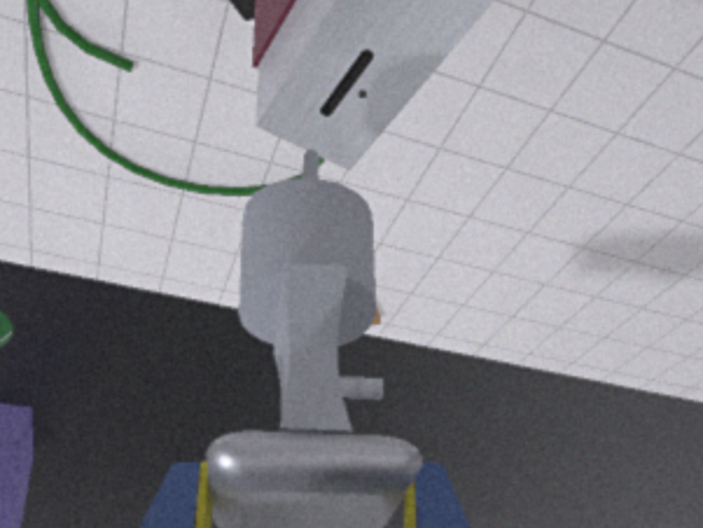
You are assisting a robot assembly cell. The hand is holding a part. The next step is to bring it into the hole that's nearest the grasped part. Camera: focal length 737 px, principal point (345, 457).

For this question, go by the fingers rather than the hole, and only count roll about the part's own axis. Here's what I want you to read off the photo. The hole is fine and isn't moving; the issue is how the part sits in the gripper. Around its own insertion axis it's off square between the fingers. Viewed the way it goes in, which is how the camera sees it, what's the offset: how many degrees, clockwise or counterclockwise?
8 degrees clockwise
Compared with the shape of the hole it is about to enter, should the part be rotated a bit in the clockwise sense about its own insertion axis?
Yes
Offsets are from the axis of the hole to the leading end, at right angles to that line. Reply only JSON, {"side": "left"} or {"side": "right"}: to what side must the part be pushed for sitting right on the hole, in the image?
{"side": "right"}
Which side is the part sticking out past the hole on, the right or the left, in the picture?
left
